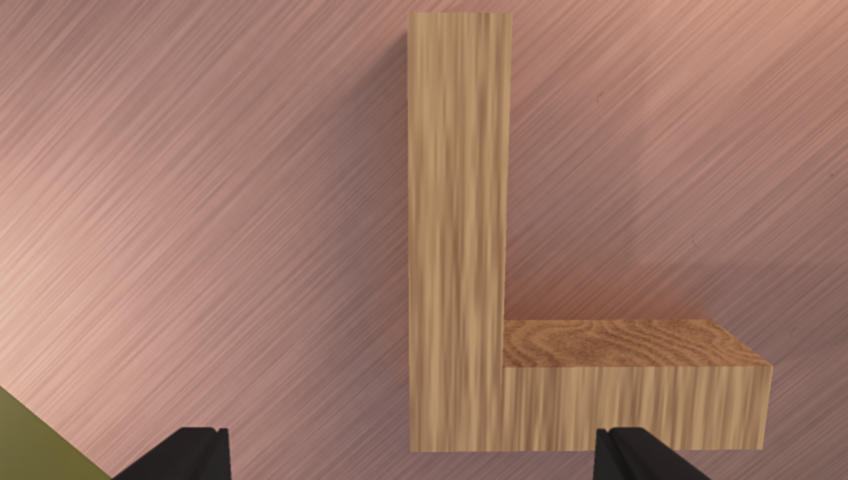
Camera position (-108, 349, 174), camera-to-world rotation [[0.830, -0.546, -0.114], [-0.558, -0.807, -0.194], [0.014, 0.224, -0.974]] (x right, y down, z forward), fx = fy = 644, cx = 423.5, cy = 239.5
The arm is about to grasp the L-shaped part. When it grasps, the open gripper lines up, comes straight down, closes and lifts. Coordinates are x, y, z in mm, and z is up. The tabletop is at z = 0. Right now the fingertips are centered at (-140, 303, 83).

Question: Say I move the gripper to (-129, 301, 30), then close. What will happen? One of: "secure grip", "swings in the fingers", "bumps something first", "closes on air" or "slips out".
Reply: secure grip

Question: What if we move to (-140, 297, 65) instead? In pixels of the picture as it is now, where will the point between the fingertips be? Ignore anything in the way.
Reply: (430, 431)
